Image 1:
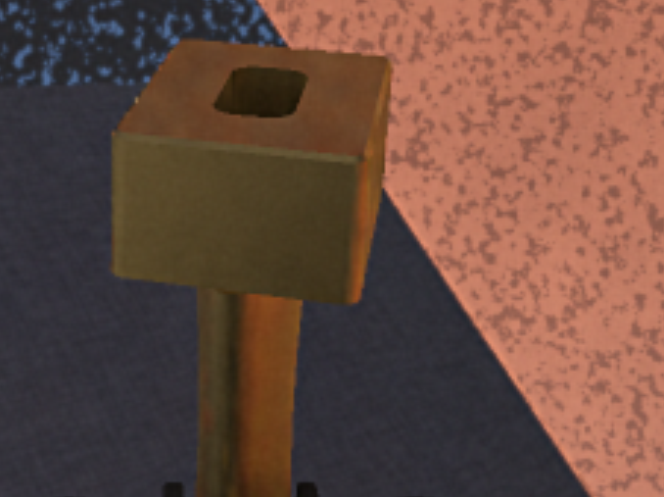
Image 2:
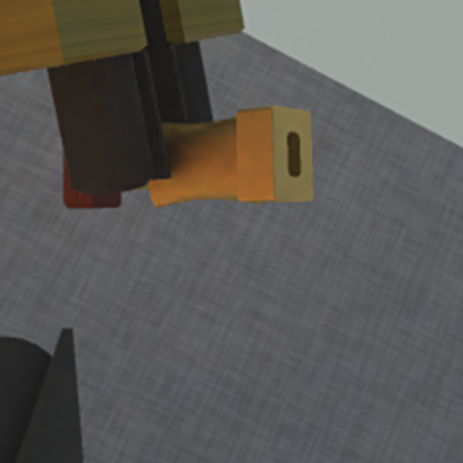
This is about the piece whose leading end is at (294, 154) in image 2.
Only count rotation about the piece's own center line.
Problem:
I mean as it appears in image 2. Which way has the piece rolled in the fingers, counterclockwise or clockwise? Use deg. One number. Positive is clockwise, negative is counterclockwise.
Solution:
+15

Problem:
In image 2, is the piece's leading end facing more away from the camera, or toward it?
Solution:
Toward

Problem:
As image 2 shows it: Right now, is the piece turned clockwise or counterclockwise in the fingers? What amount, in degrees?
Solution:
15° clockwise

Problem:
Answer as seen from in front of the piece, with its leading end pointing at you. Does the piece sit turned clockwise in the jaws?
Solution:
Yes
